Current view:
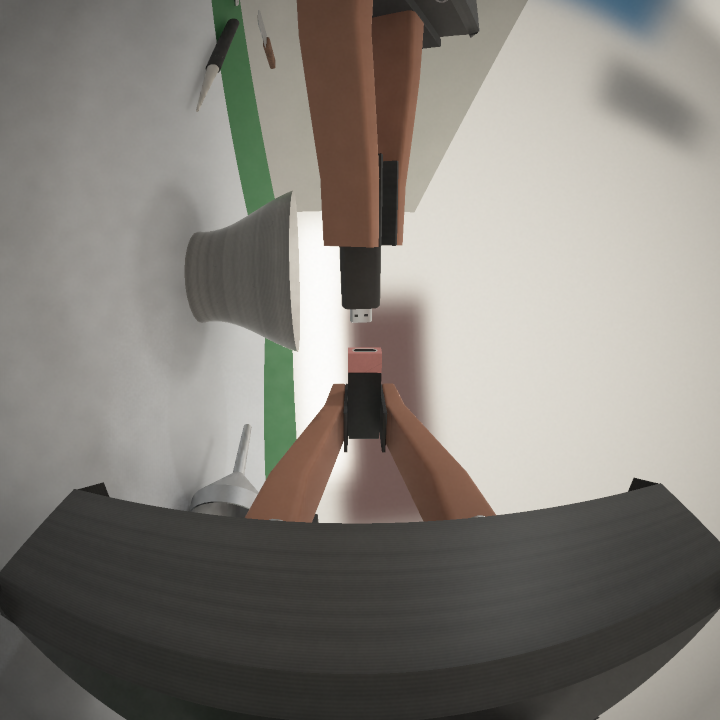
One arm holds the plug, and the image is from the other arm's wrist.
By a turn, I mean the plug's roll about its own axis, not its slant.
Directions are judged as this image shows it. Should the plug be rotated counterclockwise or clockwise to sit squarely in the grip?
clockwise
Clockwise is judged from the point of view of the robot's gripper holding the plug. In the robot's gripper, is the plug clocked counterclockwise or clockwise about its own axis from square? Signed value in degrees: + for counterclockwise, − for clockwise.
32
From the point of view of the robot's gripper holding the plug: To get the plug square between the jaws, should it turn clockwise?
yes
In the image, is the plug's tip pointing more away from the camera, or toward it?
away
